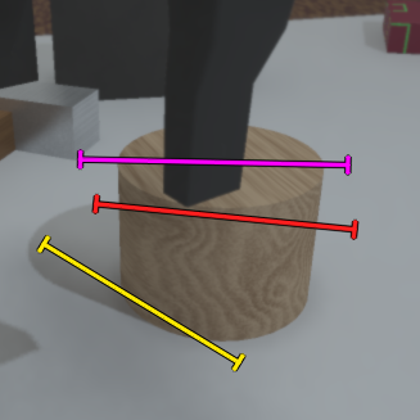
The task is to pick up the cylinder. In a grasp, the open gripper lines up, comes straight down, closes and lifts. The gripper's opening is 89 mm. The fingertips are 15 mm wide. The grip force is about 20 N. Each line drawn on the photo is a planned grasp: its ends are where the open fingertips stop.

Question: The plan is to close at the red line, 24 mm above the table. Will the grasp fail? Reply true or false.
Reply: false
